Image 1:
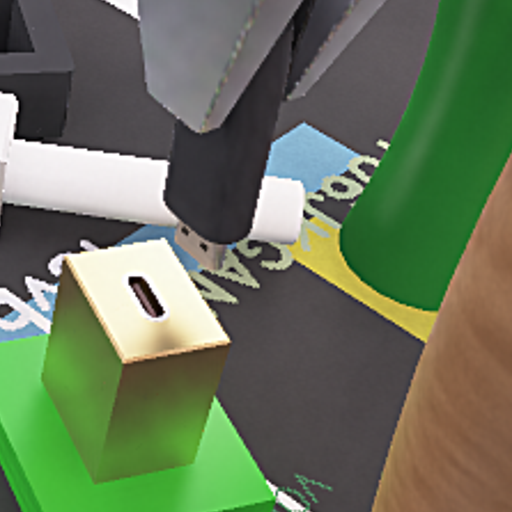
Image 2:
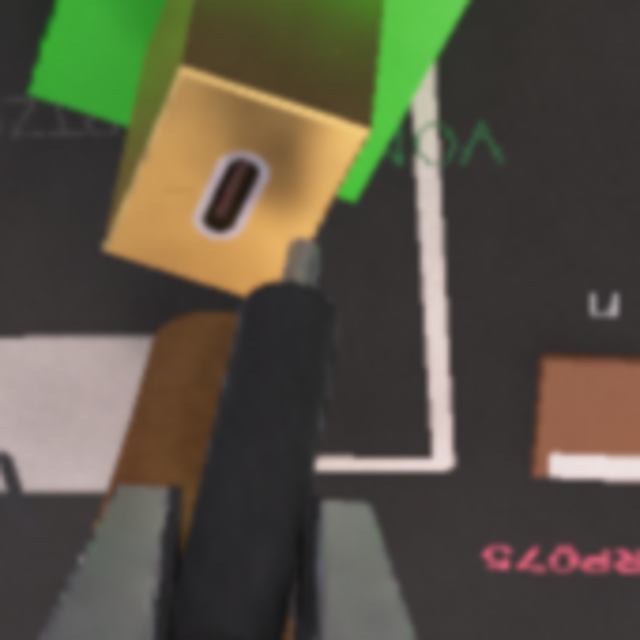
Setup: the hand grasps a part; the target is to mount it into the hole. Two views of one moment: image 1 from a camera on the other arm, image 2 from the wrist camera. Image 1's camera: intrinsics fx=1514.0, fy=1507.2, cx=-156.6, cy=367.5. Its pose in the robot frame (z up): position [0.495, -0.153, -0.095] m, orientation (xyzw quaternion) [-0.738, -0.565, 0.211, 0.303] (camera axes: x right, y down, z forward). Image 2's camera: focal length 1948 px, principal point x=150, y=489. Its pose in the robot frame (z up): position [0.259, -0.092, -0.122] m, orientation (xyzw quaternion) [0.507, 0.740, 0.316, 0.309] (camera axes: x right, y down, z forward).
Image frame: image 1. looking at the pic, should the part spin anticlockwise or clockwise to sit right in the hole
clockwise
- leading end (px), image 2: x=301, y=274
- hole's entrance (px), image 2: x=230, y=196
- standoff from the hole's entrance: 6.2 mm
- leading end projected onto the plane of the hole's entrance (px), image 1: x=189, y=286
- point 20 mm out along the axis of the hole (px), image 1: x=173, y=182
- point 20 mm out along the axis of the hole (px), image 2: x=200, y=384
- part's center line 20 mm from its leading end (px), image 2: x=260, y=468
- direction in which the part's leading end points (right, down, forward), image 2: [0.19, -0.76, 0.62]
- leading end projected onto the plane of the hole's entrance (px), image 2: x=308, y=219
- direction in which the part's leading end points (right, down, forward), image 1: [0.03, 0.67, 0.74]
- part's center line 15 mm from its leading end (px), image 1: x=215, y=167
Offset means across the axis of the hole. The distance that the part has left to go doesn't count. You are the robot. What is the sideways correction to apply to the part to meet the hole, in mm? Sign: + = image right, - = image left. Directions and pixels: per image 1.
-5.3 mm
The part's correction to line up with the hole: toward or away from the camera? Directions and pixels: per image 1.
Toward
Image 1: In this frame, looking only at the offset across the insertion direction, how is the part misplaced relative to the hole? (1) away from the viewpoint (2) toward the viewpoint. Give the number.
1
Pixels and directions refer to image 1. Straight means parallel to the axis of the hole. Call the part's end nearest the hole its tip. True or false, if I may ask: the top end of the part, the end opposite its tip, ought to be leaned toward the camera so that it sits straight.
False
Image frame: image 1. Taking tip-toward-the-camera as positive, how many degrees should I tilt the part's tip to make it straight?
2.0 degrees
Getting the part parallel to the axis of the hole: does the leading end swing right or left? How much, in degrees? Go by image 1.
2.8 degrees left
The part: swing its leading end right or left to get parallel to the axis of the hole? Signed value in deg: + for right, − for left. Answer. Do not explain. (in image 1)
-2.8
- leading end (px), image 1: x=198, y=253
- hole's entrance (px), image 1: x=145, y=296
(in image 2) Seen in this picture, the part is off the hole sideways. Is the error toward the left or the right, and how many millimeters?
Toward the right, 6.4 mm
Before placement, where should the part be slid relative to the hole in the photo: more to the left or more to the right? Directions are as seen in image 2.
It should be slid more to the left.
